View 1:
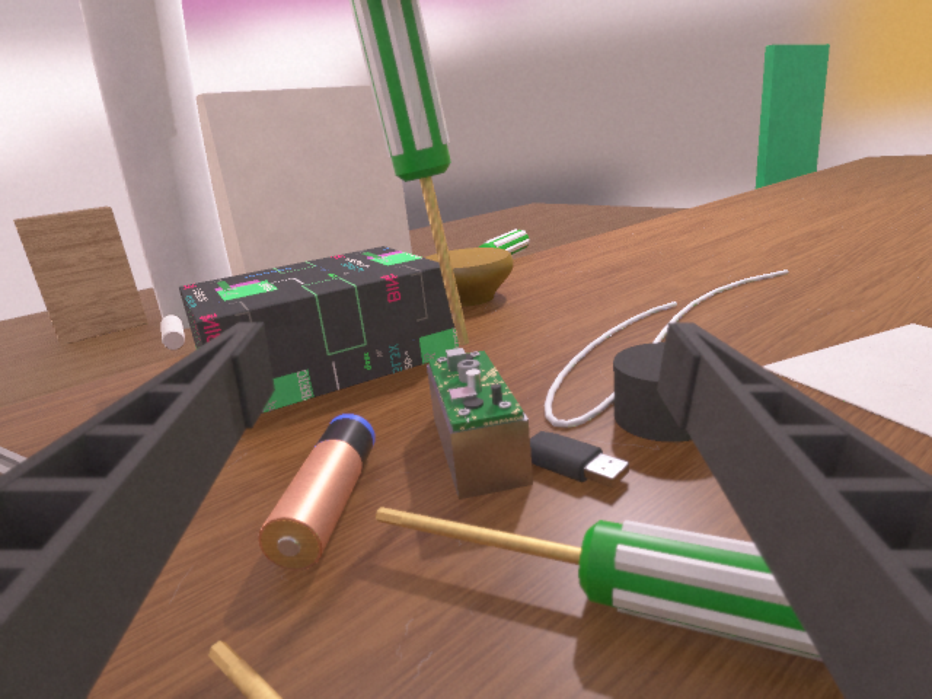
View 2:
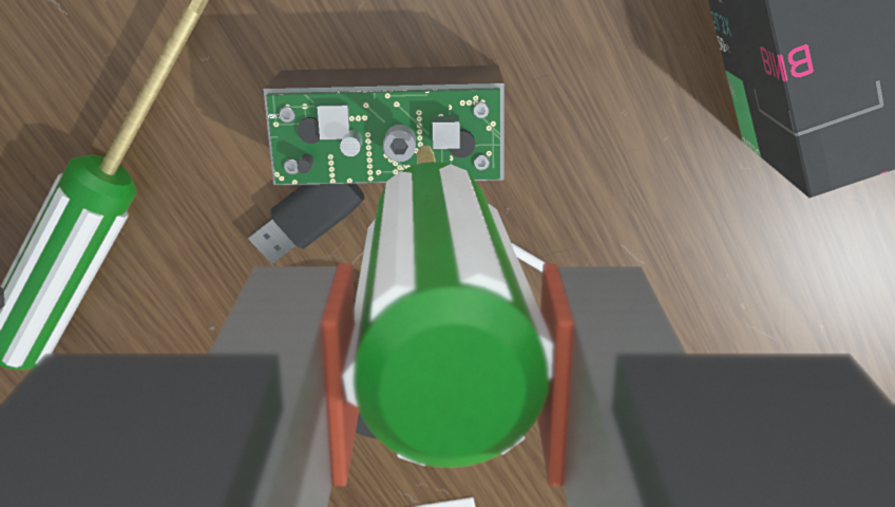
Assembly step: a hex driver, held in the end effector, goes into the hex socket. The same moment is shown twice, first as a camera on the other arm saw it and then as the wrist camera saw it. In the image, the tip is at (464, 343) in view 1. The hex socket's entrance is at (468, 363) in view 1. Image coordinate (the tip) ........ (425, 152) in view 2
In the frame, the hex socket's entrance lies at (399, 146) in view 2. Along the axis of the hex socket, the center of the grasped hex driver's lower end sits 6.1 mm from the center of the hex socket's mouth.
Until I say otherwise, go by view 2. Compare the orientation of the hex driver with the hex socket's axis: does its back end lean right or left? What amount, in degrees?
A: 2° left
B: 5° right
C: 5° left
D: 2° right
D
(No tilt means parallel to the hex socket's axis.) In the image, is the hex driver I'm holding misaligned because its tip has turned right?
No
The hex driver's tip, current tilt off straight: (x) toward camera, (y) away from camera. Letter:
y
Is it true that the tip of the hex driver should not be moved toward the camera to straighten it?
No
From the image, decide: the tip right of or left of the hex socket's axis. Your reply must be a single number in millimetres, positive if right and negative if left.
7
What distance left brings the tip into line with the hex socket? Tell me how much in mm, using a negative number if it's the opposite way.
7
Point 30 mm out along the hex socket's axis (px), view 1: (460, 293)
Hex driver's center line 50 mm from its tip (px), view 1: (436, 226)
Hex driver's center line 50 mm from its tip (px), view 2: (429, 192)
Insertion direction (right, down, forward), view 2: [0.00, -0.39, 0.92]
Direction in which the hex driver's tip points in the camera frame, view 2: [-0.05, -0.29, 0.96]
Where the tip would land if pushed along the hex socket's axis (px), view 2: (425, 146)
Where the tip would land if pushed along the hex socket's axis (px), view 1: (465, 357)
